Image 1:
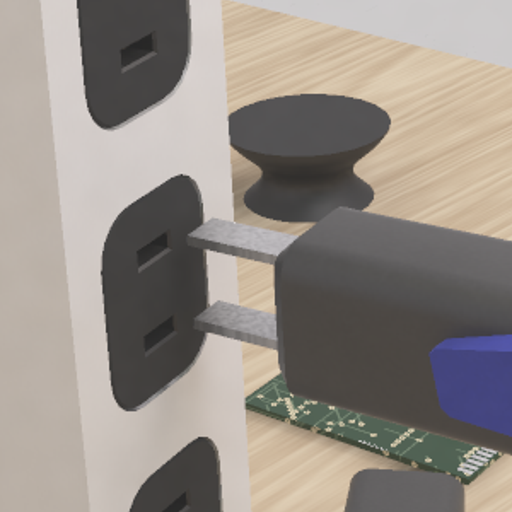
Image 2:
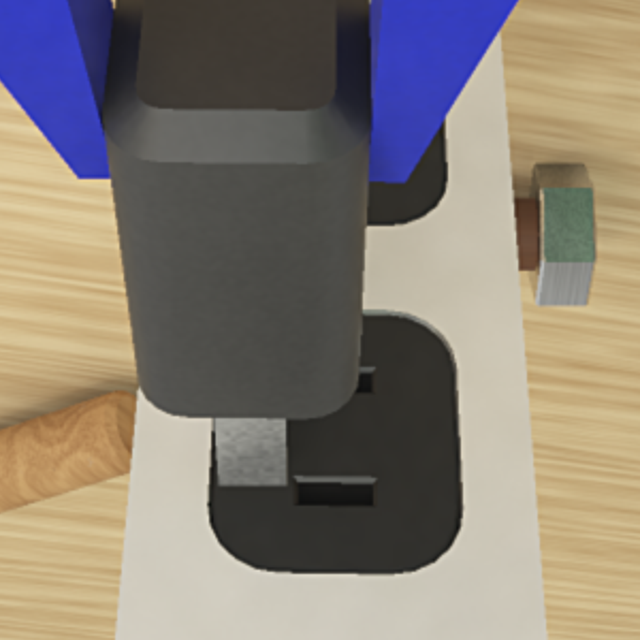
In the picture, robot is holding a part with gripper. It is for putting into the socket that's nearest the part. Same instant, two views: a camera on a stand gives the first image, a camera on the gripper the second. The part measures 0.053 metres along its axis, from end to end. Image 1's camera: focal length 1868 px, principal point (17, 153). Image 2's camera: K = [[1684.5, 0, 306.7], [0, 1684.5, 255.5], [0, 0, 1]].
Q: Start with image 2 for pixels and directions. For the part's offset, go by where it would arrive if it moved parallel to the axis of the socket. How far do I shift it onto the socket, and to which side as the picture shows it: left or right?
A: 7.8 mm to the right
